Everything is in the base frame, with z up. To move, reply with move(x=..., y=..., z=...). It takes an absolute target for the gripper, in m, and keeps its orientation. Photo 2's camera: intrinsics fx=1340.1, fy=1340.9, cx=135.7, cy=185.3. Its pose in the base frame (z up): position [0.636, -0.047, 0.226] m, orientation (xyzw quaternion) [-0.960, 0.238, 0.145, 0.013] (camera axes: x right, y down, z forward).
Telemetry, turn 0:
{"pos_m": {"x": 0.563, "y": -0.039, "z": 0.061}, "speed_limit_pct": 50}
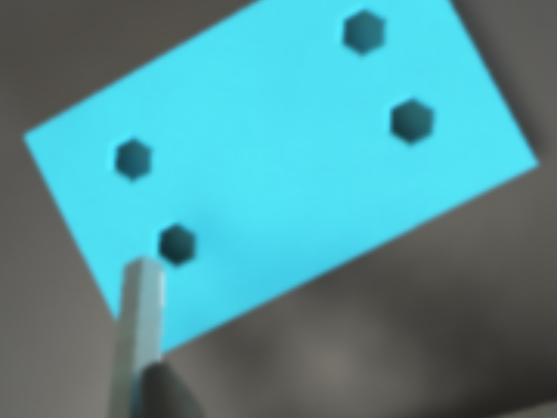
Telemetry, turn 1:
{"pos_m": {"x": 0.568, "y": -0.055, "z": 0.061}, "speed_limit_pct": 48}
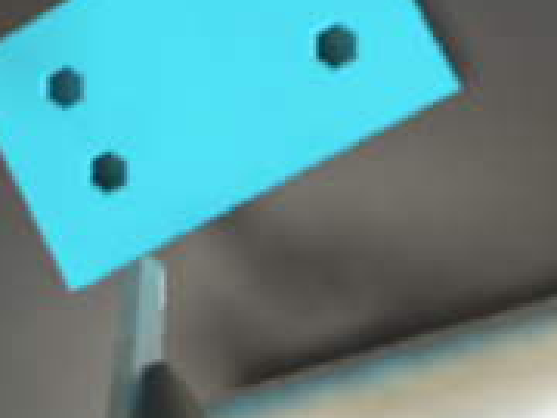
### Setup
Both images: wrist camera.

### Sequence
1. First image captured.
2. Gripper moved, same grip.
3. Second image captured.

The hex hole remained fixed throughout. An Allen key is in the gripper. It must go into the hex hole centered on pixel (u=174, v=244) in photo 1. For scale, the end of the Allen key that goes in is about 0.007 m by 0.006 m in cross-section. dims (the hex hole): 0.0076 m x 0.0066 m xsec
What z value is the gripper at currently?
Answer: 0.061 m

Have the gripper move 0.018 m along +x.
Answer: move(x=0.586, y=-0.055, z=0.061)
